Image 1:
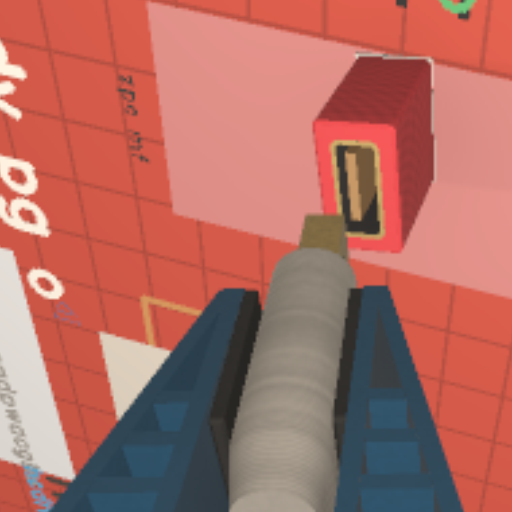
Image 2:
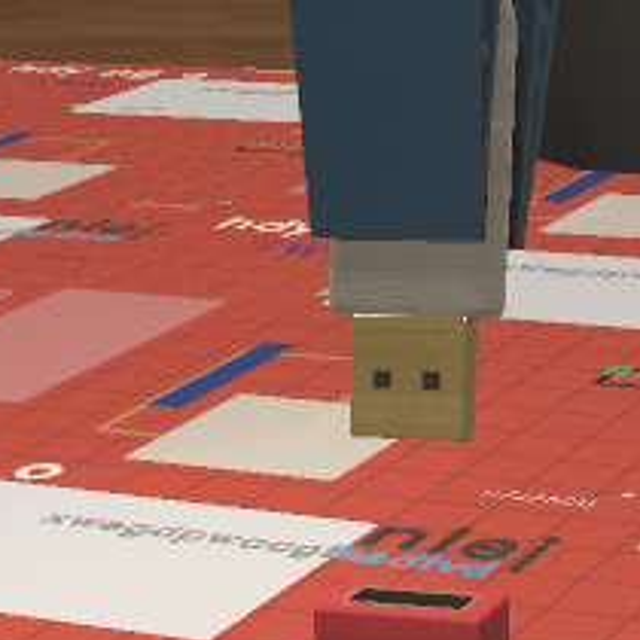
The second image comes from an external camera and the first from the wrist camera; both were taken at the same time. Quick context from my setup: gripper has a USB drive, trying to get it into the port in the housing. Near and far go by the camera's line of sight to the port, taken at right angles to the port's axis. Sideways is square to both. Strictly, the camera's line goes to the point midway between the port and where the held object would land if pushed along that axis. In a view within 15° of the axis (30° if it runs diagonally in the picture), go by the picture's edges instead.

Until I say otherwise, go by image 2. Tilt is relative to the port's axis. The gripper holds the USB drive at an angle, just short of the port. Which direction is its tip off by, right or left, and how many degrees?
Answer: Left, 3 degrees
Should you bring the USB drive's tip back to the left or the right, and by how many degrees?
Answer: The right, 3°
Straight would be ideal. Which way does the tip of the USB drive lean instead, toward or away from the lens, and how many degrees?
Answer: Toward the lens, 11°
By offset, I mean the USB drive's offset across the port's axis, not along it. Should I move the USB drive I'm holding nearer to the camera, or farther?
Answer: I should move it nearer.
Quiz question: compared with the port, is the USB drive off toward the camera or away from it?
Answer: Away from it
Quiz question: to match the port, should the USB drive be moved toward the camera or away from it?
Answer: Toward it
